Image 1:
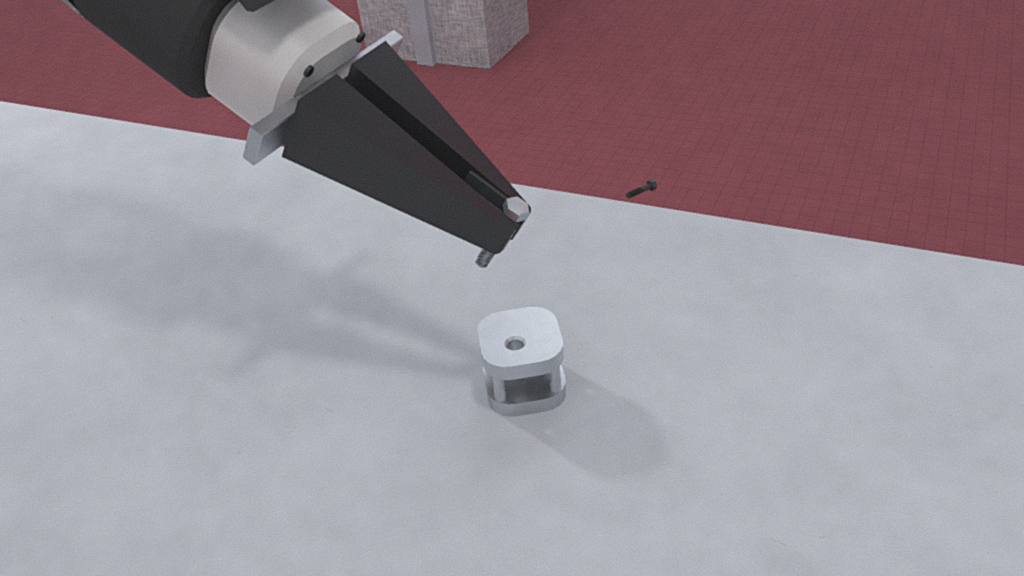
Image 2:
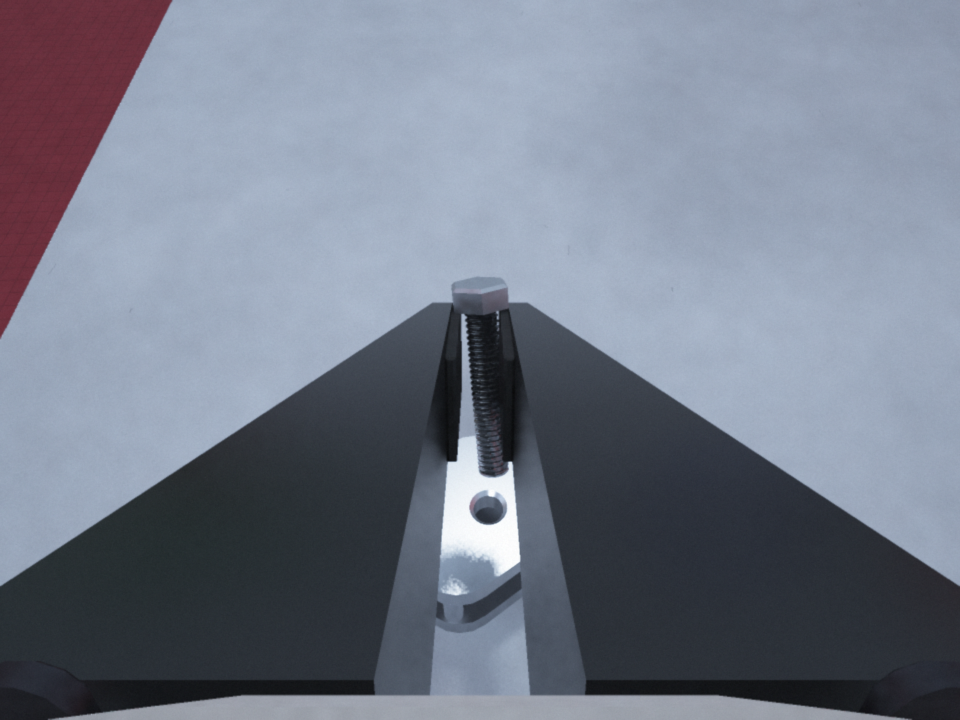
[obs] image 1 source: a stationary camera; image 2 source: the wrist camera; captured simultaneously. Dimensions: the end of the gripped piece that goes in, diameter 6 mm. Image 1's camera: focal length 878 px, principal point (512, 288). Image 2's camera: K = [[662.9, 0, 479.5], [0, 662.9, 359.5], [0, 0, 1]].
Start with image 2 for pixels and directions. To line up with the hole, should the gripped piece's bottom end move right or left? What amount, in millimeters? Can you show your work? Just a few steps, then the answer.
Leading end at (493, 470), hole at (488, 507)
Gap along the axis ≈ 41.3 mm
Pushed straight in, it lands at (490, 553)
Its miss has a component of 3.9 px right
Scale that way ≈ 4.07 px/mm
Offset = 3.9 / 4.07 = 1.0 mm
So: Left, 1.0 mm
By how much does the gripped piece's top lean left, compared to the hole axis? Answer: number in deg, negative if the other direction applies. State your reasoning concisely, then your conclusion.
Leading end at (493, 470)
30 mm back along its center line: (481, 320)
If it were straight, that would be at (496, 377)
The difference has a component of 17.5 px left
At about 6.05 px/mm, that's 17.5 / 6.05 = 2.9 mm
Its top leans asin(2.9 / 30) = 6° that way, so its leading end points right
So: 6
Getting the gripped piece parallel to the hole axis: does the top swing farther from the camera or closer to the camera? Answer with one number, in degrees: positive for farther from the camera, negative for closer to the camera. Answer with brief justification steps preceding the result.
If it were straight, the gripped piece would be seen about 28° from end-on
It's seen about 60° from end-on
Its top leans 60 - 28 = 32° farther from the camera, so its leading end points closer to the camera
So: -32
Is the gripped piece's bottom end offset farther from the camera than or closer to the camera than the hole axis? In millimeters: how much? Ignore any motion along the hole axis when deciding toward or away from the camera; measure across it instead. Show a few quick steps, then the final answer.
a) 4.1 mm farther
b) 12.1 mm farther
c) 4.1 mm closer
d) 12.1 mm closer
Image 2: leading end at (493, 470), hole at (488, 507)
Image 1: leading end at (481, 263), hole at (515, 343)
Let g be the gap along the axis, d the offset away from image 2's camera, and s the offset to the right in image 2
s ≈ 0.9 mm
In image 2 it looks 6.8 mm out along the axis: 0.43 g + 0.9 d - 0.01 s = 6.8
In image 1 it looks 35.1 mm out along the axis: 0.76 g - 0.36 d - 0.55 s = 35.1
Solving: g = 41.1 mm, d = -12.1 mm
So: d
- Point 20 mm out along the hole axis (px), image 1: (511, 308)
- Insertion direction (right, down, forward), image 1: [0.09, 0.79, 0.61]
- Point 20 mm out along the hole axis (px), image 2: (489, 468)
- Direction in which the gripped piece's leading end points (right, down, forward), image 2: [0.08, 0.93, 0.35]
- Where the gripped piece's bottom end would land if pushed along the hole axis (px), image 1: (490, 337)
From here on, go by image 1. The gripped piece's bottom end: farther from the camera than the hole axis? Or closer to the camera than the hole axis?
Farther
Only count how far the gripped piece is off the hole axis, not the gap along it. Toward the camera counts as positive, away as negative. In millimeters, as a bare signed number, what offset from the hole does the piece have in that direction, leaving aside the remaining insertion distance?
-6.1
